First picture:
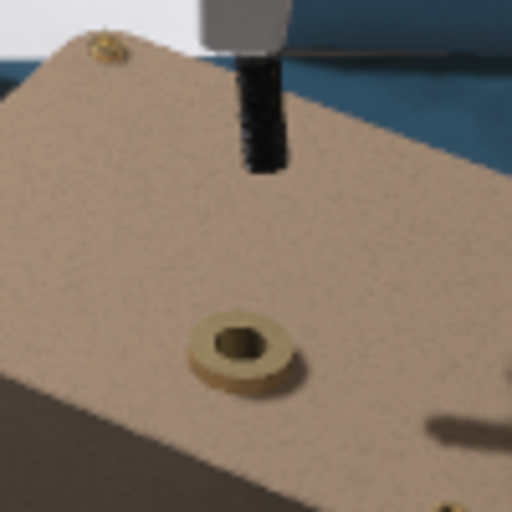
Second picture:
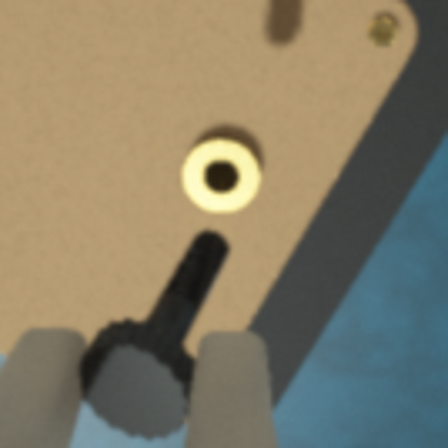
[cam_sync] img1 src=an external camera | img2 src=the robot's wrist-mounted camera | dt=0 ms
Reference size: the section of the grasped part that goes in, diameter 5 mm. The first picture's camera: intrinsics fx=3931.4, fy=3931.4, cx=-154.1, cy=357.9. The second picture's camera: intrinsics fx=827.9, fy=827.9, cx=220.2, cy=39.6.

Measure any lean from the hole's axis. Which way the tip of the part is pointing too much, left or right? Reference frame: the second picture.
It points too much to the right.

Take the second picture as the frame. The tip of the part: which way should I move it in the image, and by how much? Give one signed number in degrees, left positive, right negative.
14°

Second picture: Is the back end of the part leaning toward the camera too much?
No

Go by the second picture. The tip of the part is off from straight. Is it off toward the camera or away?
toward
